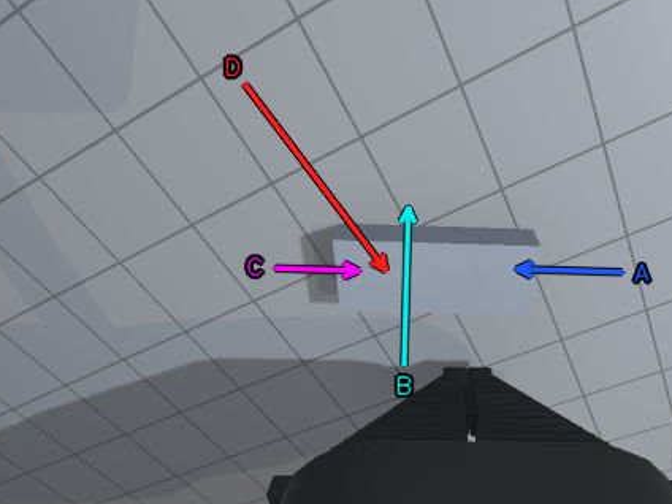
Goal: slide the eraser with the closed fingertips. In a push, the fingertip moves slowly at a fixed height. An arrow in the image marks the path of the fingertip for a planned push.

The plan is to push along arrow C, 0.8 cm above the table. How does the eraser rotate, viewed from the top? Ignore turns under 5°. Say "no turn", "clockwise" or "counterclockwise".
no turn
